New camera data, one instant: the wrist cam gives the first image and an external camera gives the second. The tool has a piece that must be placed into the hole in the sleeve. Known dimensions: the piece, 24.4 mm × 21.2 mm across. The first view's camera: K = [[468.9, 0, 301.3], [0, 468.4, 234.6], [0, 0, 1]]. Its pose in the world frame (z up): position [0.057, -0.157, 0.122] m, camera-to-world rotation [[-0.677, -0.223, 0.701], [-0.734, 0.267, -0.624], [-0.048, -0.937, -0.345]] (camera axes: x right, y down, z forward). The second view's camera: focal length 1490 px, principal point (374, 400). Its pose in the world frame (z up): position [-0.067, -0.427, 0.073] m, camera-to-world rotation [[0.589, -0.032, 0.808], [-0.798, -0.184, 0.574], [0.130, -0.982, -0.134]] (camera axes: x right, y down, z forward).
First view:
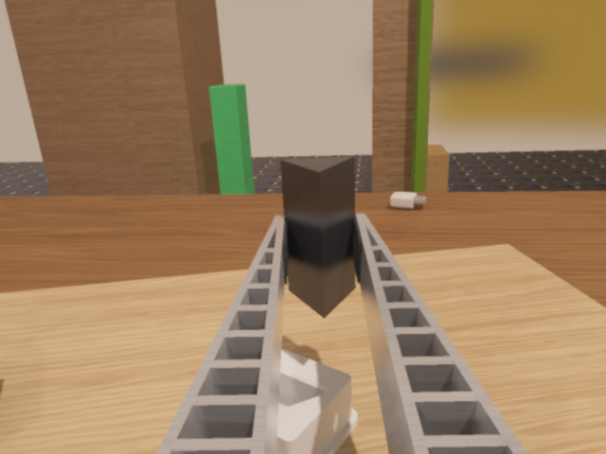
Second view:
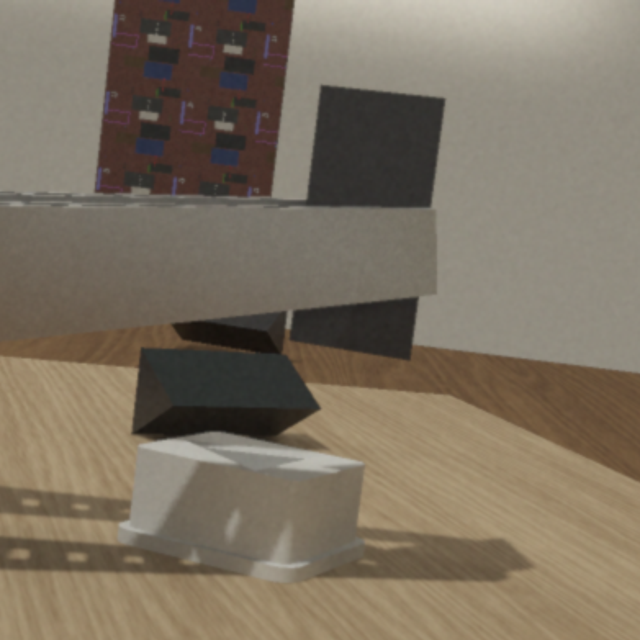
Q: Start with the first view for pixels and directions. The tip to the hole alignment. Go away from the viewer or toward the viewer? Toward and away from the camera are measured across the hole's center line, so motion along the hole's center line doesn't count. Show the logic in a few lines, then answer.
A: The first view: tip at (322, 298), hole at (285, 389)
The second view: tip at (361, 348), hole at (254, 454)
Let g be the gap along the axis, d the offset away from the first view's camera, and s the offset to the right in the first view
s ≈ 14.5 mm
In the first view it looks 29.0 mm out along the axis: 0.79 g + 0.62 d - 0.03 s = 29.0
In the second view it looks 17.9 mm across the axis (right is positive): 0.99 d + 0.16 s = 17.9
Solving: g = 24.9 mm, d = 15.7 mm
So: toward

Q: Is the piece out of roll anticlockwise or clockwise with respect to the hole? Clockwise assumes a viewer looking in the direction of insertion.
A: anticlockwise

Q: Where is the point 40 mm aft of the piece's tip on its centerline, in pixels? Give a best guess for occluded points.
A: (318, 187)

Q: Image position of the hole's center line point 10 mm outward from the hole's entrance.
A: (283, 364)

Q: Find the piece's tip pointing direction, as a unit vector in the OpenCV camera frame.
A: [0.05, 0.94, 0.34]

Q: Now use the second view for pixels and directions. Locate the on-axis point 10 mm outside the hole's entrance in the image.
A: (260, 405)

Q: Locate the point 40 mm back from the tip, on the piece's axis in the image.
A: (389, 138)

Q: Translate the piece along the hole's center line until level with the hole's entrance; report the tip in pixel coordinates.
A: (344, 476)

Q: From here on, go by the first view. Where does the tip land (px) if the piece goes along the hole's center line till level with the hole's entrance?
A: (325, 358)
